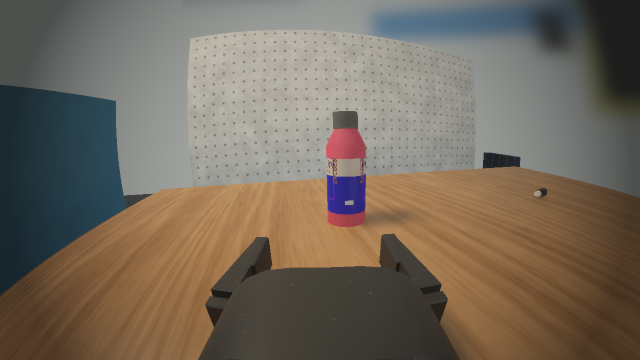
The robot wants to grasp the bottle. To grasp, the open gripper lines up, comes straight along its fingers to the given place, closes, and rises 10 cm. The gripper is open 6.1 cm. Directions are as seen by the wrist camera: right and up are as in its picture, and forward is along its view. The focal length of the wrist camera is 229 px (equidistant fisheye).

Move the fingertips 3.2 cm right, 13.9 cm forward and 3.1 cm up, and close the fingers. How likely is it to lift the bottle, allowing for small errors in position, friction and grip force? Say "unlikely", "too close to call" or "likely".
likely

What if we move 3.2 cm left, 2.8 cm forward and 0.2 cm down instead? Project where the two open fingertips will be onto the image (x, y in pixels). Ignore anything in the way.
(235, 239) and (322, 240)

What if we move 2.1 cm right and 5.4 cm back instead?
(298, 302) and (466, 284)

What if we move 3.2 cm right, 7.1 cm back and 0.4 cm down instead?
(337, 342) and (513, 303)
